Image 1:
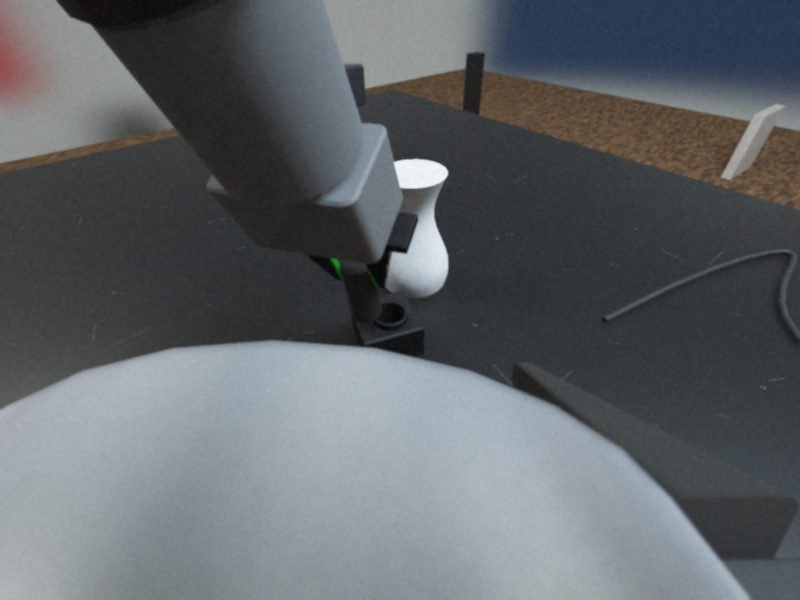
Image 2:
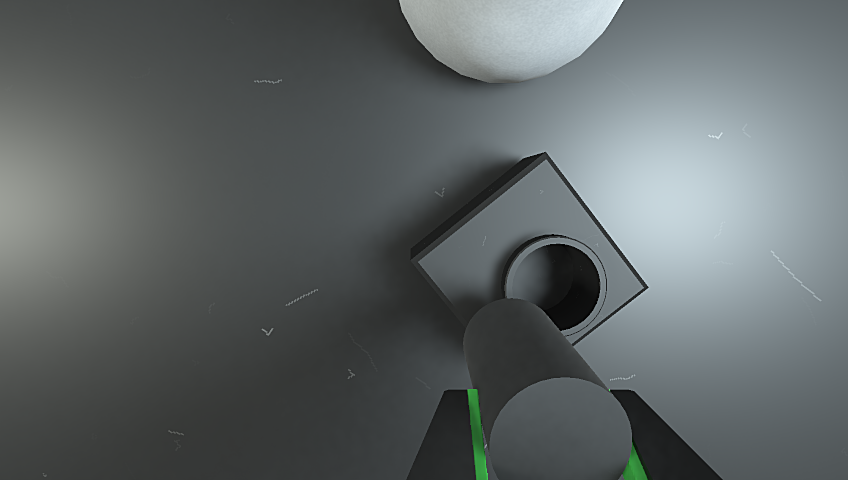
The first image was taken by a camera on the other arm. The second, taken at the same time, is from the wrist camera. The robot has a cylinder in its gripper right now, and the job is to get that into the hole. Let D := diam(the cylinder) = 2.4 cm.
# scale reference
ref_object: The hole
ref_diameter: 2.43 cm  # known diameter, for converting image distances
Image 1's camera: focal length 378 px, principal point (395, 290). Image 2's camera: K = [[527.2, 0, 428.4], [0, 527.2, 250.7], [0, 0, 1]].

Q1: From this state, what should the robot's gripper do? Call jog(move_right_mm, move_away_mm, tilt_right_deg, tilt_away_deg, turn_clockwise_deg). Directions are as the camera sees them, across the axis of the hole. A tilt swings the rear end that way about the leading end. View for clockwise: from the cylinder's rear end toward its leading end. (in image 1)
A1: jog(18.4, 5.4, 2, 3, 0)
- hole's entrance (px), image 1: (389, 312)
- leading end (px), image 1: (366, 311)
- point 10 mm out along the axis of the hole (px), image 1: (389, 303)
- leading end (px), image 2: (509, 343)
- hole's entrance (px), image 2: (556, 287)
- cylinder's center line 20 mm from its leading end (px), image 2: (525, 374)
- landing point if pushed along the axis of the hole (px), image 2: (503, 333)
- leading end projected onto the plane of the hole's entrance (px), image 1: (367, 319)
